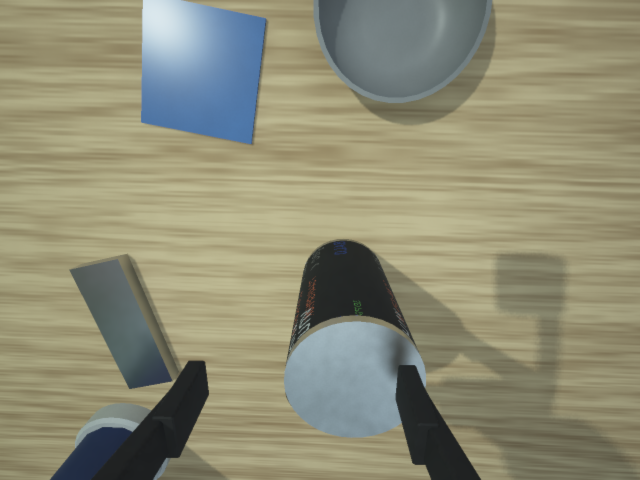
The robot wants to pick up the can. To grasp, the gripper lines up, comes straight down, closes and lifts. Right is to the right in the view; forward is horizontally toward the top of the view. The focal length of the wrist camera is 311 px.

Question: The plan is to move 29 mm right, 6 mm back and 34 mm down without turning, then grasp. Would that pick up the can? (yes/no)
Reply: yes

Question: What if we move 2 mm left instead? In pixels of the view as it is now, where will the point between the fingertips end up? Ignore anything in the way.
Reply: [296, 379]

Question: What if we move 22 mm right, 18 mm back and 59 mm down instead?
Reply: [343, 336]

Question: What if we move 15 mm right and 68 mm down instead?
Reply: [332, 303]

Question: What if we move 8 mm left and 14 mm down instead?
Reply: [286, 359]

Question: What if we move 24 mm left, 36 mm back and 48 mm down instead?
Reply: [269, 371]

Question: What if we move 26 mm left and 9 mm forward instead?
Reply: [242, 361]

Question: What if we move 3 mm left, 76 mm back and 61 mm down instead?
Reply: [305, 405]

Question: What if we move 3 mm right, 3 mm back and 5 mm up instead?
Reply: [307, 395]
